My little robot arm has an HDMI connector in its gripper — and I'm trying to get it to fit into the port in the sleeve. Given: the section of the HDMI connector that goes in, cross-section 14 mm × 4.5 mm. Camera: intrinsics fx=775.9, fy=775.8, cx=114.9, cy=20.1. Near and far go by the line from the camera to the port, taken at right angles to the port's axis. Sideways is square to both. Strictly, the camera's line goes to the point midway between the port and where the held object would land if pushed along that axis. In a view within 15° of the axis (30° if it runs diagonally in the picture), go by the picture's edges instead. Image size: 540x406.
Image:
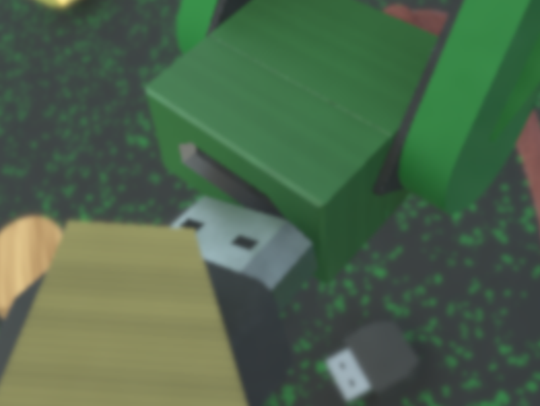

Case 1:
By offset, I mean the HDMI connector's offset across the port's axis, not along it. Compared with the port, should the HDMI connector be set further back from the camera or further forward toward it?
Further back
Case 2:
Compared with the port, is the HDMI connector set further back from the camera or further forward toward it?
Further forward
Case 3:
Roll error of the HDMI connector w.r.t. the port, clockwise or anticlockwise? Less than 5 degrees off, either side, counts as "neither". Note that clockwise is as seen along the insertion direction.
Anticlockwise
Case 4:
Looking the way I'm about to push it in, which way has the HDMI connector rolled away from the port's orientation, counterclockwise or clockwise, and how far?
Counterclockwise, 18°.
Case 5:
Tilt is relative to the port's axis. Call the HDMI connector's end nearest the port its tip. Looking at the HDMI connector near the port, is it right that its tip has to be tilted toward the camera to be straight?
Yes
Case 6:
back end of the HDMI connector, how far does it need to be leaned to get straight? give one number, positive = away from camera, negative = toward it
+12°
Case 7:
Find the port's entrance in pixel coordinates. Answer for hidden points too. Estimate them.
[230, 183]
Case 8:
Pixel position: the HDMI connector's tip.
[250, 225]
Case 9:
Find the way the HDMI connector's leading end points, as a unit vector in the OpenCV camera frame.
[0.68, -0.43, 0.59]
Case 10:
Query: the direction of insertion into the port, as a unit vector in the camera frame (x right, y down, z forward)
[0.73, -0.55, 0.41]
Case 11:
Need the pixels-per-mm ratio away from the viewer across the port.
3.9
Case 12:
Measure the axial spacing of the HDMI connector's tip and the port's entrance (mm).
2.8
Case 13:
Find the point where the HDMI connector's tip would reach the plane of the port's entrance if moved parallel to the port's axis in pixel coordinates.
[269, 207]
